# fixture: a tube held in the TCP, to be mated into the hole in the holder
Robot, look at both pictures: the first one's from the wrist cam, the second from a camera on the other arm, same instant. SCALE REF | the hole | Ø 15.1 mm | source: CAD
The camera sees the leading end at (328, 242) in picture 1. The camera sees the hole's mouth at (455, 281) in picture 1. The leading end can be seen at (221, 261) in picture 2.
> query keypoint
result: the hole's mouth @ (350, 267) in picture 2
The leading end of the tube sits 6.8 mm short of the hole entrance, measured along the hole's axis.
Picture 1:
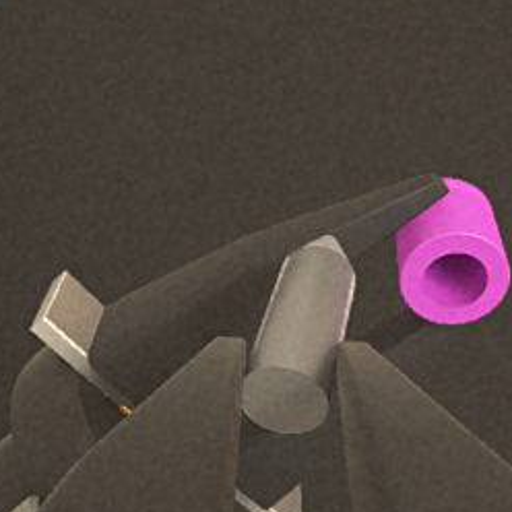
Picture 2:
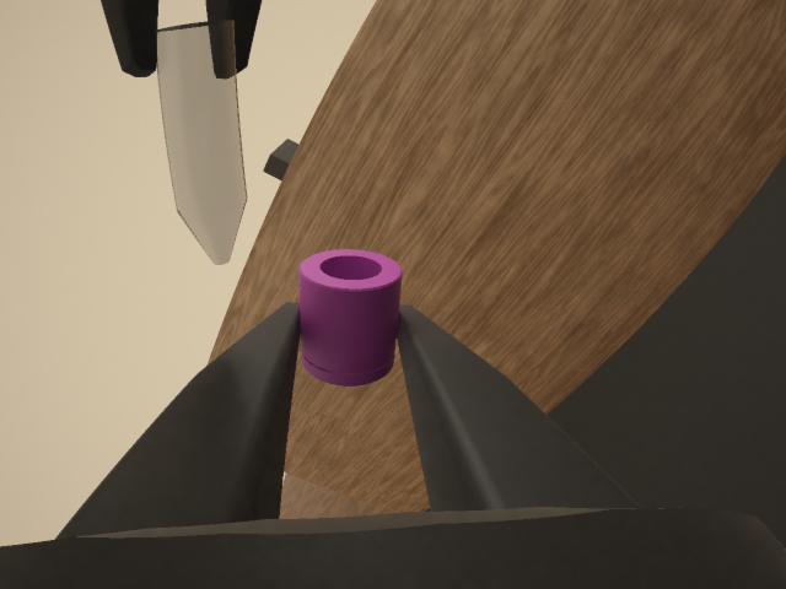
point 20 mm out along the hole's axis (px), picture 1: (465, 335)
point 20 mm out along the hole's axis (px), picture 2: (354, 186)
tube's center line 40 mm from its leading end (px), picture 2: (196, 66)
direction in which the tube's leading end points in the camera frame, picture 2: [-0.02, 0.84, 0.54]
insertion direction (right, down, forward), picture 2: [-0.08, 0.89, 0.44]
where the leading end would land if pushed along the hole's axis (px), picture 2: (224, 290)
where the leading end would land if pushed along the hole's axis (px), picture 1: (329, 226)

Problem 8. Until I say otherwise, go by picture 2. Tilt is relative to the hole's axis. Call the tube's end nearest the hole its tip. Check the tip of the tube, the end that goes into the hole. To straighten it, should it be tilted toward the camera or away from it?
Toward the camera

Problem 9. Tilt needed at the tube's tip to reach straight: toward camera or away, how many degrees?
Toward, 5.4°

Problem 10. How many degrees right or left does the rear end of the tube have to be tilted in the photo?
4.5° right.

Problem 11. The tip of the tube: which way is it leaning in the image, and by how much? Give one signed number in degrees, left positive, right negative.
-4.5°

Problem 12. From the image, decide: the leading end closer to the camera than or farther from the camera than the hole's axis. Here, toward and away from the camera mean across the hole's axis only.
closer

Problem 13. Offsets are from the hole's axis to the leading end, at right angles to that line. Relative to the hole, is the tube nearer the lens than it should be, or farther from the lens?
Nearer

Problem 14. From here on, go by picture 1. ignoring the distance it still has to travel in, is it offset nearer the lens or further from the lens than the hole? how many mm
nearer the lens, 16.6 mm

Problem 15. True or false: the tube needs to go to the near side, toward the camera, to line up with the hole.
False
